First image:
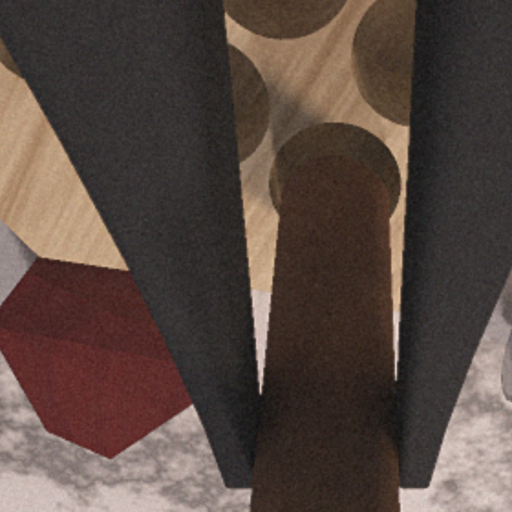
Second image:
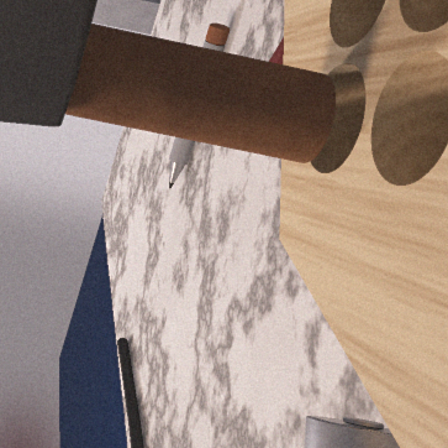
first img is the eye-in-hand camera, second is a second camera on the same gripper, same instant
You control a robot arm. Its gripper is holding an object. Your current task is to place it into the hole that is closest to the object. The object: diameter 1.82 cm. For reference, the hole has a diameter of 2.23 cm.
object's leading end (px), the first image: [334, 206]
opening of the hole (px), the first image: [335, 186]
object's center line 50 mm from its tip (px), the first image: [328, 398]
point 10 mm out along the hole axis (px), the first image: [334, 217]
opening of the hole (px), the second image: [333, 118]
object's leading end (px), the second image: [311, 118]
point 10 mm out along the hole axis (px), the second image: [286, 108]
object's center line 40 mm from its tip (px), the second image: [117, 77]
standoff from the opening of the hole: 3.9 mm
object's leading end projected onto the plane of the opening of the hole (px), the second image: [329, 122]
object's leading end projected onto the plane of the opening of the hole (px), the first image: [334, 194]
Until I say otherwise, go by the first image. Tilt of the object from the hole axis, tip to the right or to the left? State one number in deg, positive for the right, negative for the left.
0
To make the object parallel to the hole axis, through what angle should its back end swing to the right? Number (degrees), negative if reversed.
0
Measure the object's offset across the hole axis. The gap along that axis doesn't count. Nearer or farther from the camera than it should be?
farther
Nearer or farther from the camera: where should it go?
nearer
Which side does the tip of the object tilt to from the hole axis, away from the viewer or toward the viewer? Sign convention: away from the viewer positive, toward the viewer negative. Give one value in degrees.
0
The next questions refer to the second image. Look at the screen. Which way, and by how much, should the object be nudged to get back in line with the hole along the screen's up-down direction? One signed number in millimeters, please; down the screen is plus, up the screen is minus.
-0.9 mm
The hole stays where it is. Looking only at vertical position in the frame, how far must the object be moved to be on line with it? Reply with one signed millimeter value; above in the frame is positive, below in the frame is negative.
+0.9 mm
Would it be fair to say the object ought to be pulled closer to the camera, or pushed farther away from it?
pulled
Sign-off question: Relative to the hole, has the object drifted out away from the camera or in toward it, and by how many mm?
Out away from the camera, 1.2 mm
